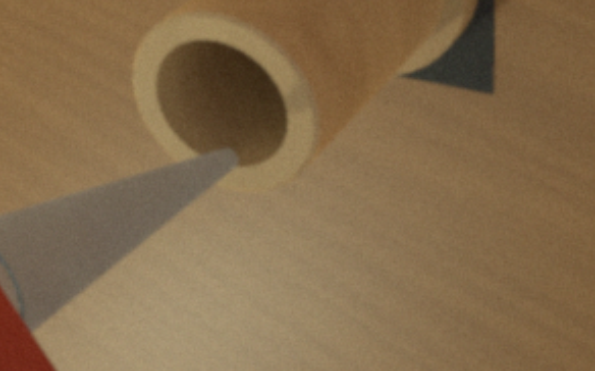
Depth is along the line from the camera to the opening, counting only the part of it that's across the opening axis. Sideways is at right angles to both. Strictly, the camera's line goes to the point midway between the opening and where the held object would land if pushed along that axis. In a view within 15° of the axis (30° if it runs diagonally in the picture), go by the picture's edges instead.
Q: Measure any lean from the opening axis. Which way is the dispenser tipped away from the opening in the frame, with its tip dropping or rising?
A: dropping
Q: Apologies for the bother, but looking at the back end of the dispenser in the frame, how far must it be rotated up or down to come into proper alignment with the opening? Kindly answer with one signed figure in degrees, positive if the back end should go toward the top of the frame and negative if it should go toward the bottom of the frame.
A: -9°
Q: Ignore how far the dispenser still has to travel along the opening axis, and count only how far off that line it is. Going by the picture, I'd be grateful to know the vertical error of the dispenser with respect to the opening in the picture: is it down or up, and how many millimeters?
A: Down, 4.0 mm
